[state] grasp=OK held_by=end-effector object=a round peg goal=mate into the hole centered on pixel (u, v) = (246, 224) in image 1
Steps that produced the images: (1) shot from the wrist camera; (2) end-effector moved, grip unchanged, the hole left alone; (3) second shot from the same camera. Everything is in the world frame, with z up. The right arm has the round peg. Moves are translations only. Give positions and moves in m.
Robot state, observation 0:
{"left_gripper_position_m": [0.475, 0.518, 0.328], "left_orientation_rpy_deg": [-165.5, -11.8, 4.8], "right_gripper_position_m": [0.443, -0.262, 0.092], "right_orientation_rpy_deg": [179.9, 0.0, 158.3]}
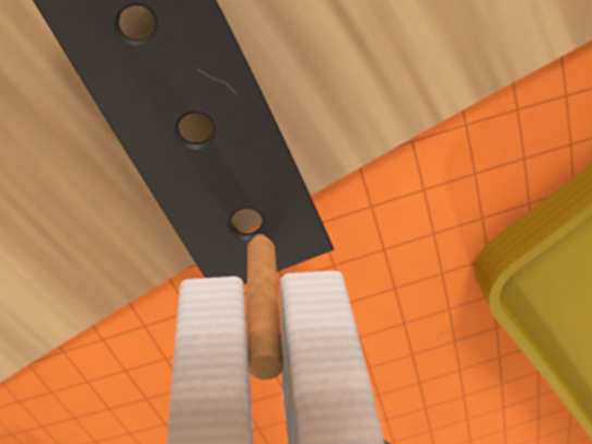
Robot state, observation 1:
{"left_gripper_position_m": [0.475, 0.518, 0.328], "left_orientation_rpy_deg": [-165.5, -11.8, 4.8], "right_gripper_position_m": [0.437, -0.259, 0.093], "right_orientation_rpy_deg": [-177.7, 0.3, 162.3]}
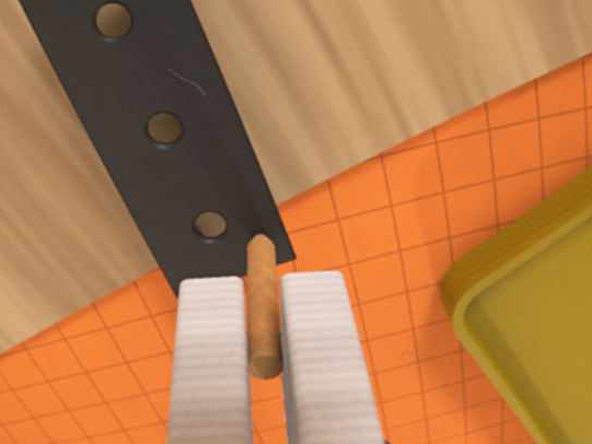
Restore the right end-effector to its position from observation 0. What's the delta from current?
[0.006, -0.003, -0.001]

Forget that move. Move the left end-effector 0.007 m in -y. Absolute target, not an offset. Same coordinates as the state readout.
[0.475, 0.511, 0.328]
